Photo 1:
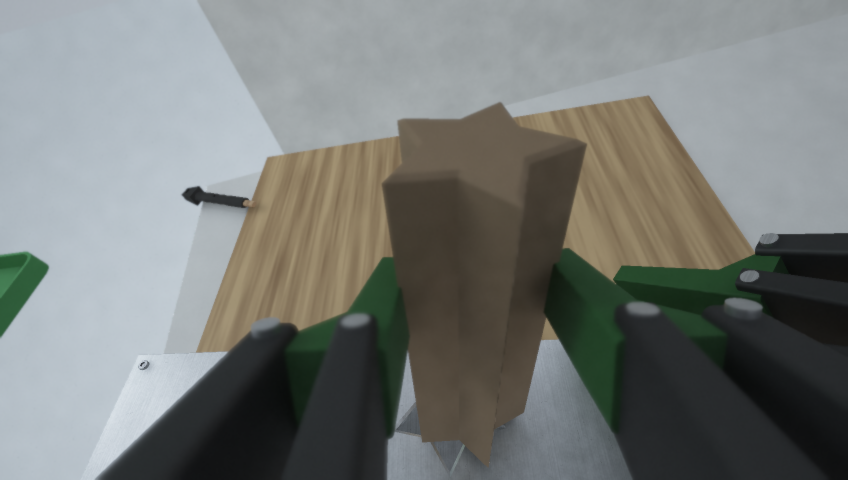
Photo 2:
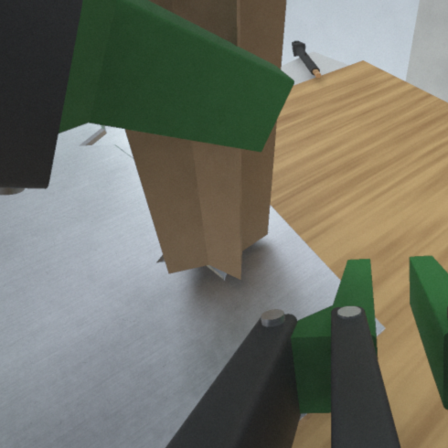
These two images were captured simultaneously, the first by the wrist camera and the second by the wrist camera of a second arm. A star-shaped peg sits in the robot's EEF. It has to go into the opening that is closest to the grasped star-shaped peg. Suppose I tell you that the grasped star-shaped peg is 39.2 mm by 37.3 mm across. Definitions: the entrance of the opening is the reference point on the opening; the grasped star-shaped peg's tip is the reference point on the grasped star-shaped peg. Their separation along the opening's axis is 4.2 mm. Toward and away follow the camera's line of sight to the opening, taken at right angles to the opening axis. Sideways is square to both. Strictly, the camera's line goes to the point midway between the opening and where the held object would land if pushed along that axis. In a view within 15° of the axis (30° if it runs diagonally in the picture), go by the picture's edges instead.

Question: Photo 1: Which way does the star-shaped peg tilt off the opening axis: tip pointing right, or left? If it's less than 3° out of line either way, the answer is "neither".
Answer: neither

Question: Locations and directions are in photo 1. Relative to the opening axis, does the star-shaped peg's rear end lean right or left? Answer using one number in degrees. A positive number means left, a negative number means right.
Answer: -1

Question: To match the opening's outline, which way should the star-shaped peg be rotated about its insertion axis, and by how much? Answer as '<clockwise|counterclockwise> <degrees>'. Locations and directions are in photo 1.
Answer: clockwise 15

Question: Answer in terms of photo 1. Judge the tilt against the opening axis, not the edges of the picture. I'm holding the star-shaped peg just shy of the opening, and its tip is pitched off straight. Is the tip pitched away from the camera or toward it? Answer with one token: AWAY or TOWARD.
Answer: TOWARD

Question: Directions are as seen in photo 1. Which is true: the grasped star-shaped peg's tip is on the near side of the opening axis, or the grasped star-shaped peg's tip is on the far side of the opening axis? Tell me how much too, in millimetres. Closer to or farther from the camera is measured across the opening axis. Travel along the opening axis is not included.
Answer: 2.1 mm to the near side

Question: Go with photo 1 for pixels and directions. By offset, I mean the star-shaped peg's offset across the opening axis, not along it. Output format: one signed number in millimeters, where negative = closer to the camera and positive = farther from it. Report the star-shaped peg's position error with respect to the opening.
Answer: -2.1

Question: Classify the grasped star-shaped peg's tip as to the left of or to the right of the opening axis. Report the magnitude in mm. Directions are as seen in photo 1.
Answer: 8.0 mm right

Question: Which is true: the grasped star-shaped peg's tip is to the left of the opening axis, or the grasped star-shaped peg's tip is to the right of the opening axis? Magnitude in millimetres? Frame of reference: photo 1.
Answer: 8.0 mm right
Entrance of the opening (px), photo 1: [447, 409]
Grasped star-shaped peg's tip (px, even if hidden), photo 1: [468, 411]
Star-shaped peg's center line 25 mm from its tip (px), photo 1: [469, 378]
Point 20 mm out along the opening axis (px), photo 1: [445, 392]
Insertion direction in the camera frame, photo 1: [0.08, 0.63, 0.77]
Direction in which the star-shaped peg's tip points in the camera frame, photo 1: [0.06, 0.74, 0.67]
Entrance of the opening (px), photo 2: [212, 233]
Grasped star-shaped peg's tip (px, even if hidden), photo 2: [214, 242]
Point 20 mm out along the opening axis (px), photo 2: [199, 200]
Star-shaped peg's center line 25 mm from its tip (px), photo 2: [209, 195]
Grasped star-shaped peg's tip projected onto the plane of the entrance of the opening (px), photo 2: [217, 248]
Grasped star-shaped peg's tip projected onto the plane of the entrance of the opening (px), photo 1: [468, 415]
